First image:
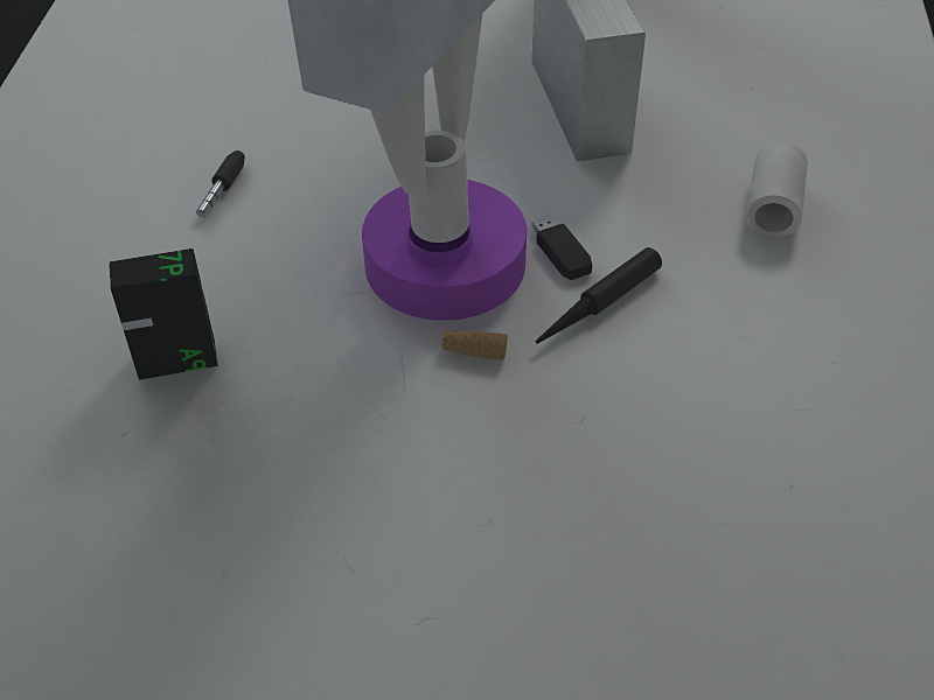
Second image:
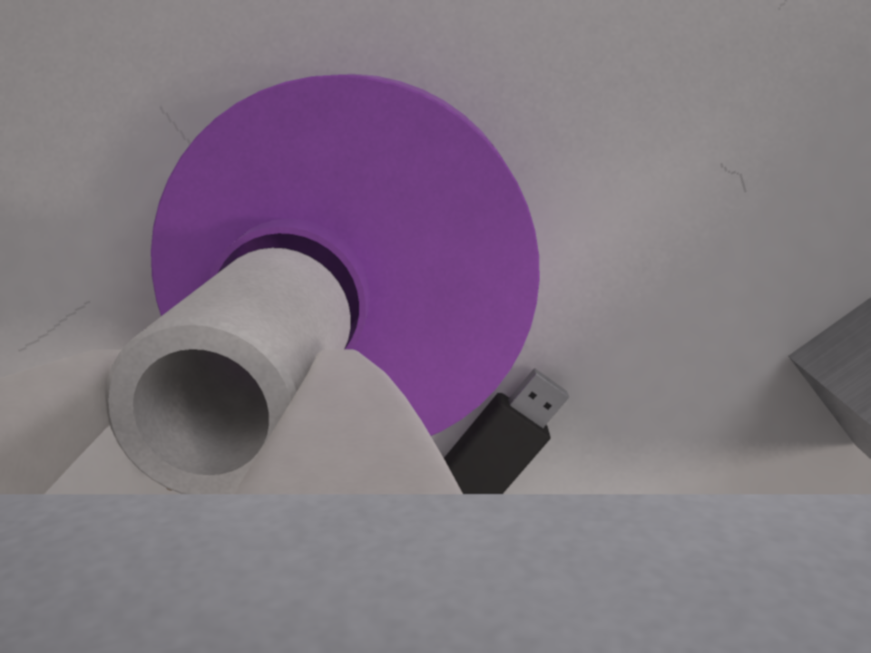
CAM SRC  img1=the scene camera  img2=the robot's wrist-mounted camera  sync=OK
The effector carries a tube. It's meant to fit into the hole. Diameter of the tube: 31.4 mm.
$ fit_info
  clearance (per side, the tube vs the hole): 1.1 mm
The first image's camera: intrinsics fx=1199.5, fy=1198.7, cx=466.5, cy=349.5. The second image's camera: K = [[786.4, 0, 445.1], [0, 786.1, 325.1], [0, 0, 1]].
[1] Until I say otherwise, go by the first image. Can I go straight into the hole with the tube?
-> Yes. It's lined up and straight, so slide it straight in.
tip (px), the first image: (440, 222)
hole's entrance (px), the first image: (439, 231)
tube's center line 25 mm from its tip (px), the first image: (437, 187)
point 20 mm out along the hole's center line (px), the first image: (438, 203)
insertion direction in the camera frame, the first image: [0.01, 0.68, 0.73]
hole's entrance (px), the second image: (285, 305)
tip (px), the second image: (279, 318)
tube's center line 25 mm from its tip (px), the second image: (247, 356)
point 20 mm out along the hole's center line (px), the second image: (267, 333)
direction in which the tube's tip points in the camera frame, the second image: [0.04, -0.30, 0.95]
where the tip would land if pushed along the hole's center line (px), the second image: (285, 309)
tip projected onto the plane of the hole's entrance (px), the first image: (440, 232)
